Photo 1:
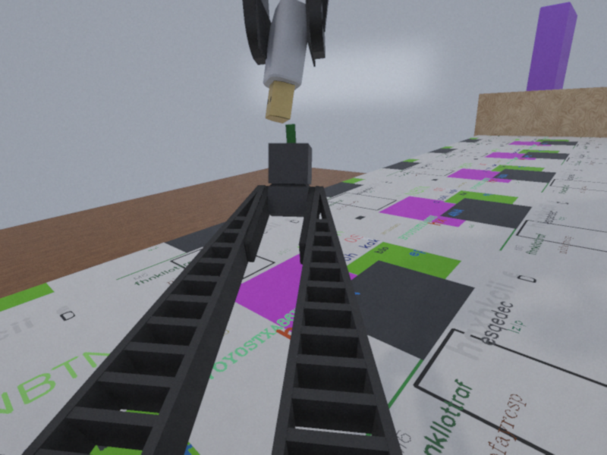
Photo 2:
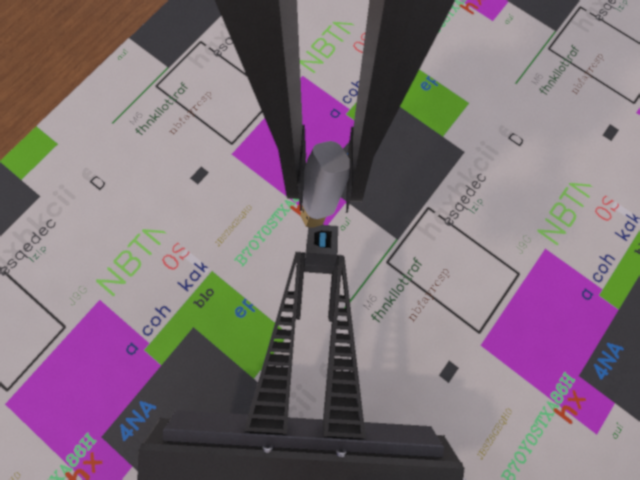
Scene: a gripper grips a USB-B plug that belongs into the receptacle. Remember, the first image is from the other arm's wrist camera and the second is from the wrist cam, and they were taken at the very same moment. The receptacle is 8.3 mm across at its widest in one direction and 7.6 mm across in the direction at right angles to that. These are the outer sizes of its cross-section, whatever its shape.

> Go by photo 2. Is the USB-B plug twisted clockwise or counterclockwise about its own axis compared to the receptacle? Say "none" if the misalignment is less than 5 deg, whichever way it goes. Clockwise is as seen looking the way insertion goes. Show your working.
Across its tip, its midline runs from (302, 221) to (318, 217)
Matched to the receptacle, that would run from (302, 218) to (319, 220)
So it's rolled about 28° counterclockwise
Answer: Counterclockwise

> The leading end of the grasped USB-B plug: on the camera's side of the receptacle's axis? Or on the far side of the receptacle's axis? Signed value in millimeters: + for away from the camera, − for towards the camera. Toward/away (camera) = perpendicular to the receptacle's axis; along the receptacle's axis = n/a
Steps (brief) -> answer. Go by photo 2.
Photo 2: tip at (310, 219), receptacle at (322, 238)
Photo 1: tip at (276, 119), receptacle at (291, 145)
Let g be the gap along the axis, d the offset away from photo 2's camera, and s the offset to the right in photo 2
s ≈ -6.1 mm
In photo 2 it looks 6.8 mm out along the axis: 0.45 g + 0.89 d + 0.04 s = 6.8
In photo 1 it looks 8.9 mm out along the axis: 0.99 g - 0.13 d + 0.03 s = 8.9
Solving: g = 9.6 mm, d = 3.1 mm
Answer: +3.1

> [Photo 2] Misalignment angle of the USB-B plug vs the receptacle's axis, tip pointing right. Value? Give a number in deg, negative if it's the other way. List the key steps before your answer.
Tip at (310, 219)
30 mm back along its center line: (326, 172)
If it were straight, that would be at (316, 175)
The difference has a component of 9.8 px right
At about 2.97 px/mm, that's 9.8 / 2.97 = 3.3 mm
Its rear end leans asin(3.3 / 30) = 6° that way, so its tip points left
Answer: -6

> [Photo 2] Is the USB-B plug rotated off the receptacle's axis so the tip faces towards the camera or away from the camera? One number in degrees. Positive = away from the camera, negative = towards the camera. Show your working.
Tip at (310, 219)
30 mm back along its center line: (326, 172)
If it were straight, that would be at (316, 175)
The difference has a component of 5.6 px away from the camera
At about 2.42 px/mm, that's 5.6 / 2.42 = 2.3 mm
Its rear end leans asin(2.3 / 30) = 4° that way, so its tip points towards the camera
Answer: -4
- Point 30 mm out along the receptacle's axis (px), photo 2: (330, 201)
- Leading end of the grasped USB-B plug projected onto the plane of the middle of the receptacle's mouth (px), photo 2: (309, 230)
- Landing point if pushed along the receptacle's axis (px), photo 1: (276, 147)

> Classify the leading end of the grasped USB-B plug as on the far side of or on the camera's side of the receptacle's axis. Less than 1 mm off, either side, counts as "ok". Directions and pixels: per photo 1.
Far side

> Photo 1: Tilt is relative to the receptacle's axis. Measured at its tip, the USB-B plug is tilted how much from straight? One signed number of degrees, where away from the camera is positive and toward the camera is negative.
-3°

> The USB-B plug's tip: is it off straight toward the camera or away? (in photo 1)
Toward, by 3°.

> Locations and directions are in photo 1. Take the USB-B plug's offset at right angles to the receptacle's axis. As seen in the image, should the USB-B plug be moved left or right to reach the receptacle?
Right
